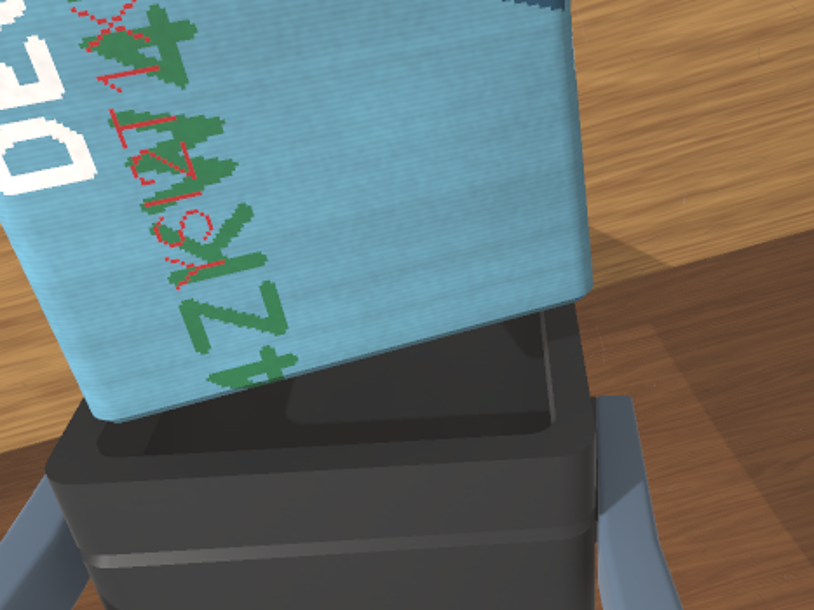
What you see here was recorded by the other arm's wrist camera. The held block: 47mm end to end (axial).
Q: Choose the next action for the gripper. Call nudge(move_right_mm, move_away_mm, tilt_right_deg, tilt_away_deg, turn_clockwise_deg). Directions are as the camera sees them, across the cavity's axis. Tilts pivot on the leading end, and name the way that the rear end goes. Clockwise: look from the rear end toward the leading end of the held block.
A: nudge(1.6, 6.7, 4, -1, 16)

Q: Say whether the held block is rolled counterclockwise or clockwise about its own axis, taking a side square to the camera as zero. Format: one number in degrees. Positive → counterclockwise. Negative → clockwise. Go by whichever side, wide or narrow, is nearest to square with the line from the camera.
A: 3

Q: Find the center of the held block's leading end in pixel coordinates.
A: (324, 260)

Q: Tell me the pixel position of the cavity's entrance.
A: (349, 327)

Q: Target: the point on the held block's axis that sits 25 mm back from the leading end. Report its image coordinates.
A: (263, 32)

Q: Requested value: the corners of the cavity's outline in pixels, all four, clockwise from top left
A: (196, 249), (534, 234), (557, 432), (87, 459)

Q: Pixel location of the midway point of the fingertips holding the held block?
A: (257, 46)

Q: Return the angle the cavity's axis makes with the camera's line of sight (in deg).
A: 60 deg

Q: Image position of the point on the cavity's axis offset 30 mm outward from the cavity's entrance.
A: (309, 90)

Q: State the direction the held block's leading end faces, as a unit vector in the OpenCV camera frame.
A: [0.09, 0.80, 0.60]

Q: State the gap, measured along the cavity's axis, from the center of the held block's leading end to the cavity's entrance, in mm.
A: 12.9 mm

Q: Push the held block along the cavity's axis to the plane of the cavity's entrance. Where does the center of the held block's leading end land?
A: (341, 355)
